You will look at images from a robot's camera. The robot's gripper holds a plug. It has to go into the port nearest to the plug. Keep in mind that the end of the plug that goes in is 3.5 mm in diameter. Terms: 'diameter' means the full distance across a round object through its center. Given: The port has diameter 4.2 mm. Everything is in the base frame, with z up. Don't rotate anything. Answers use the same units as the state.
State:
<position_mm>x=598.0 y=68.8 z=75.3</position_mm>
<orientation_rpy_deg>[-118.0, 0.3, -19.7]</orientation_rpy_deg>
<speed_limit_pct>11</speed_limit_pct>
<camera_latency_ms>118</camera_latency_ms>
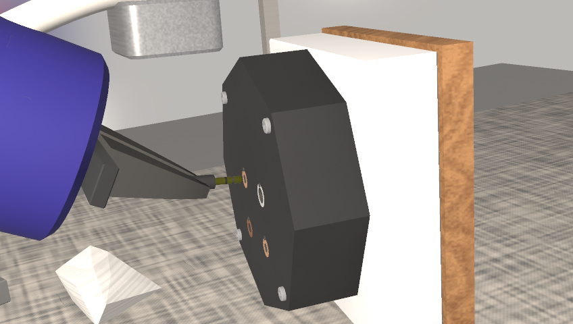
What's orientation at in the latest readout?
[-118.0, 0.3, -19.7]
